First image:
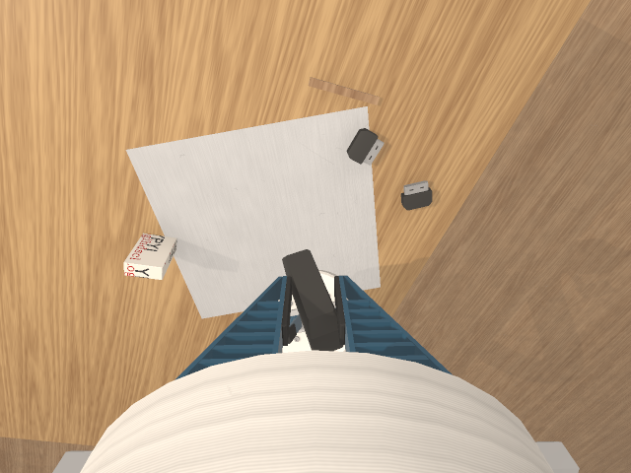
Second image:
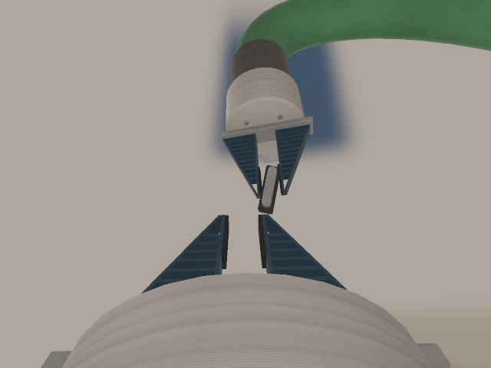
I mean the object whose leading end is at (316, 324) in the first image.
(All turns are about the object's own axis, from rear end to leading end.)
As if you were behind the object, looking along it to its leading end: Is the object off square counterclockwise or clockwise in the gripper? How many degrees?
Counterclockwise, 18 degrees
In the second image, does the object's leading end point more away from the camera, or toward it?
Toward
